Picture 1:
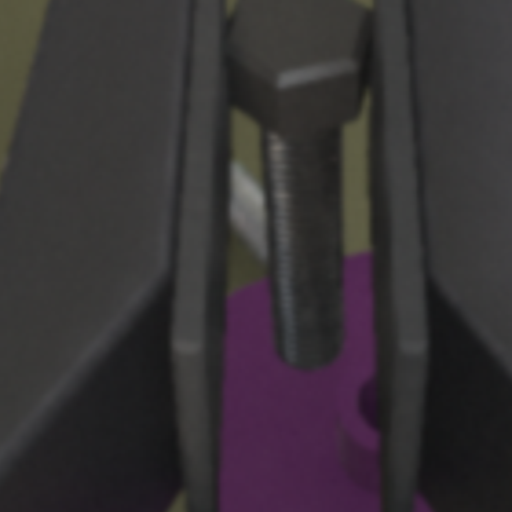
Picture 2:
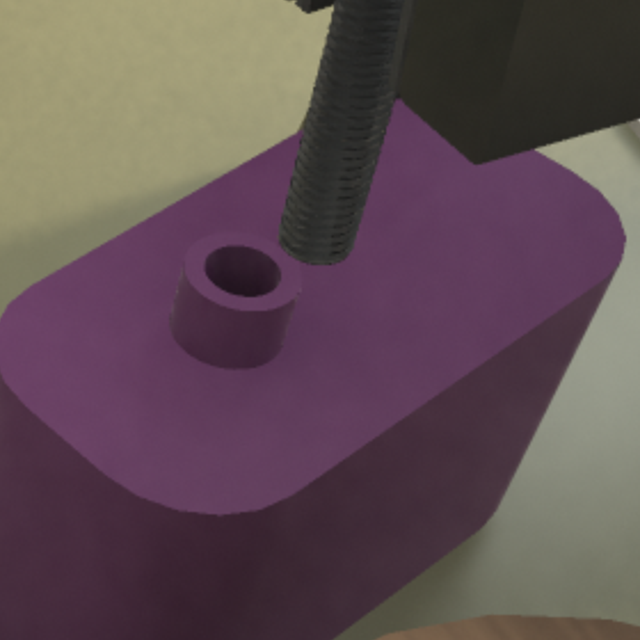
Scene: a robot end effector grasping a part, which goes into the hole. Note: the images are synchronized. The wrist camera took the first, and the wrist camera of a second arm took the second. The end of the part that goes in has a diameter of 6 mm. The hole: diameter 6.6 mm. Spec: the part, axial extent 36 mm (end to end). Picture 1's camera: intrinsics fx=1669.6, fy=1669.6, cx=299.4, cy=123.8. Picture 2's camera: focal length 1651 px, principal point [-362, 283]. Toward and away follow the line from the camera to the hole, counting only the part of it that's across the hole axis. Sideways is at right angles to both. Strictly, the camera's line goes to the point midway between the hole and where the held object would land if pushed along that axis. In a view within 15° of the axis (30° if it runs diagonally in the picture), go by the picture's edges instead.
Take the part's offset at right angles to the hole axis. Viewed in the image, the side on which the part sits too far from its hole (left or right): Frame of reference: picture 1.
Left
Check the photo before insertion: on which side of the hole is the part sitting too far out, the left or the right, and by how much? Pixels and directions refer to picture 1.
The left, 7.1 mm
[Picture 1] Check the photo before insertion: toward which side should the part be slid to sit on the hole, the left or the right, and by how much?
The right, 7.1 mm
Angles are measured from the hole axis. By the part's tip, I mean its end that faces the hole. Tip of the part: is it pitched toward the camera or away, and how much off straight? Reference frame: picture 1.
Toward, 2°
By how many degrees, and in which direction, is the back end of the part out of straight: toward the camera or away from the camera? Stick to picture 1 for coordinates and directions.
2°, away from the camera
